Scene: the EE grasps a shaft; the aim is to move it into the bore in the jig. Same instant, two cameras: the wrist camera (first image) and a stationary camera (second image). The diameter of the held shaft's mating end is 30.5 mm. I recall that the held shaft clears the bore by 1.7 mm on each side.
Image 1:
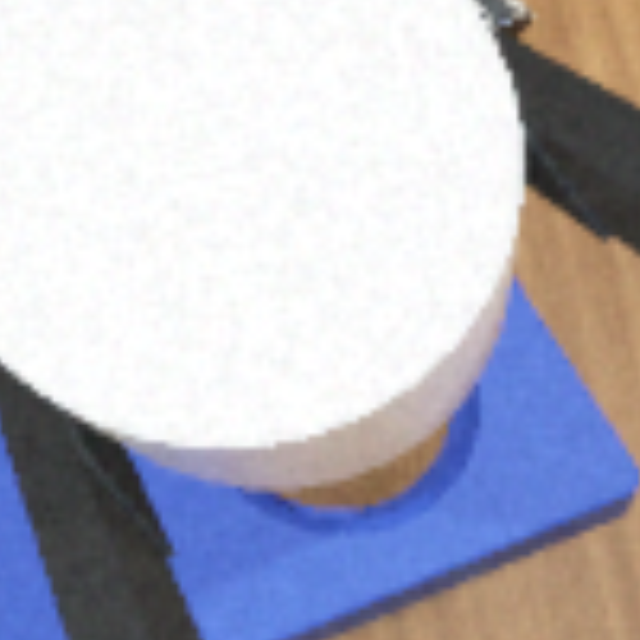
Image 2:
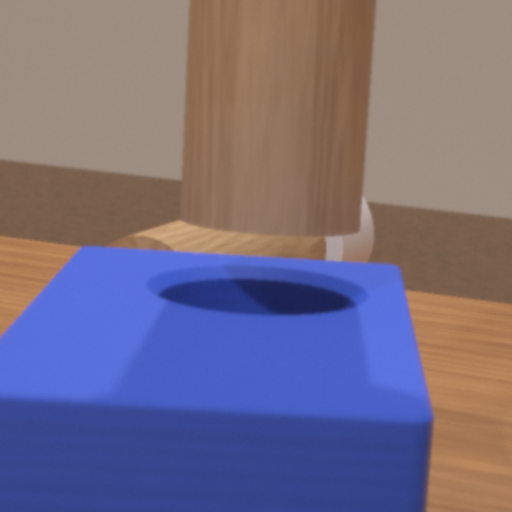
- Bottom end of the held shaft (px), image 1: (321, 382)
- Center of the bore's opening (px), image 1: (325, 383)
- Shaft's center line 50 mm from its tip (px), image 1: (283, 309)
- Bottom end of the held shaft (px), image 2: (270, 223)
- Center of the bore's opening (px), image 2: (258, 288)
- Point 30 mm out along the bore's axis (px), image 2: (266, 111)
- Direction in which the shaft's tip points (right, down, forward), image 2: [-0.07, 0.98, 0.21]
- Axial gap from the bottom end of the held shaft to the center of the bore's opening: 11.2 mm
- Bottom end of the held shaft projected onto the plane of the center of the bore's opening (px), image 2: (267, 288)
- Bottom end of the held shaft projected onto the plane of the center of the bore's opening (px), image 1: (333, 393)

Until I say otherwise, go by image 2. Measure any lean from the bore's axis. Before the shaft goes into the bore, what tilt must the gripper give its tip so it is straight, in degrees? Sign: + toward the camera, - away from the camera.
-3.3°
